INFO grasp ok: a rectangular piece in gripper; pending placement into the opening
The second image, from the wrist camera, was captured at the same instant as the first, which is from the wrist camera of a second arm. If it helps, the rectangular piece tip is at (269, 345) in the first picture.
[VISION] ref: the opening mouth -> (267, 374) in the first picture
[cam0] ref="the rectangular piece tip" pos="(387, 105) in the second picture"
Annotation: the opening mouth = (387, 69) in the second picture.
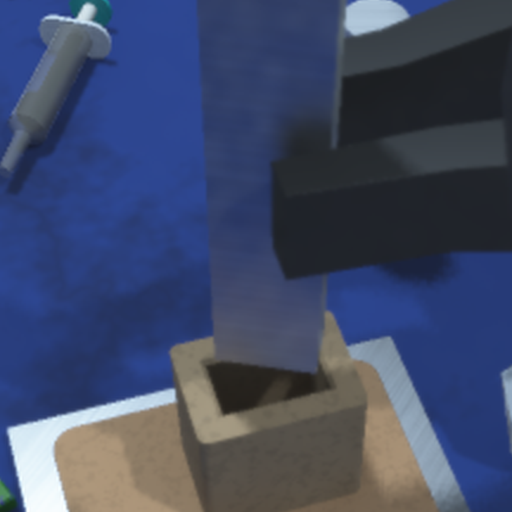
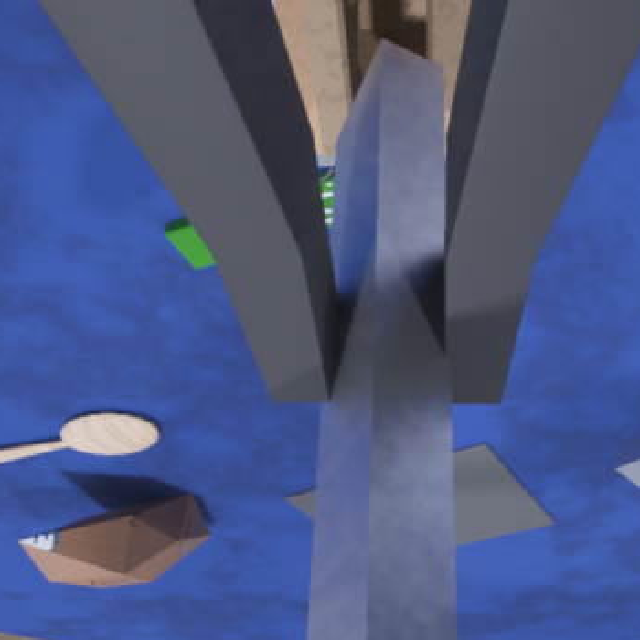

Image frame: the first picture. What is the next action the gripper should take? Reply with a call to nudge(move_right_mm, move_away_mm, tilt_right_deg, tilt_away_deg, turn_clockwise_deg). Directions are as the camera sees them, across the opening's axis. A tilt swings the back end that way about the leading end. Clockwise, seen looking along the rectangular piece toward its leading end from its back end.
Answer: nudge(-0.6, 0.2, -1, 1, -26)

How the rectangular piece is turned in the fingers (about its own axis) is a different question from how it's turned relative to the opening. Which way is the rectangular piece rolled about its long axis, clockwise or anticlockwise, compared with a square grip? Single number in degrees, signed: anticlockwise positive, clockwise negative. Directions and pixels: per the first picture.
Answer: -25.9
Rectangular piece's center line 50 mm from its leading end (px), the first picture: (271, 170)
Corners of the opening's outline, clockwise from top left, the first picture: (204, 362), (311, 337), (331, 386), (222, 413)
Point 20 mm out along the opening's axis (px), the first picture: (266, 314)
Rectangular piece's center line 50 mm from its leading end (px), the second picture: (383, 330)
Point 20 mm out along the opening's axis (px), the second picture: (384, 147)
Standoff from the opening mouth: 10.2 mm
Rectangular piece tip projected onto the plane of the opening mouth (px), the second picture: (389, 67)
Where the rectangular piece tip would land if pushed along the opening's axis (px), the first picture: (270, 375)
